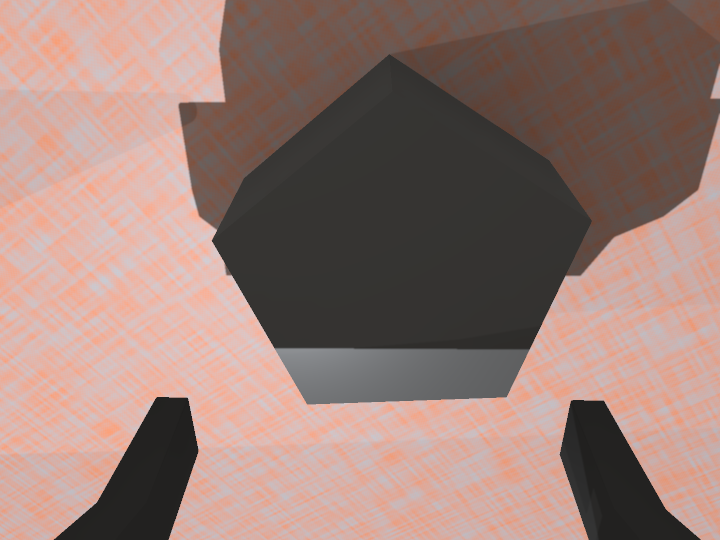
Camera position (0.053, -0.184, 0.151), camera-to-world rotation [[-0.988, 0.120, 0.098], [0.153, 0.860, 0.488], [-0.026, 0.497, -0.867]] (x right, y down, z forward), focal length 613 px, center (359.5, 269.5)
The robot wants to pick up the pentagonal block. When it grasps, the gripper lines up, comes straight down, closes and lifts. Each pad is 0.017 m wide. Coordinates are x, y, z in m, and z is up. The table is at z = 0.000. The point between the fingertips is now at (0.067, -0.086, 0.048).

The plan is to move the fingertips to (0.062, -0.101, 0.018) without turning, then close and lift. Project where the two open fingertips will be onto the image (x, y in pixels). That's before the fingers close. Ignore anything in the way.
(226, 296) and (554, 297)

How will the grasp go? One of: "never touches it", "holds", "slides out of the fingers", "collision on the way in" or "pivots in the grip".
holds
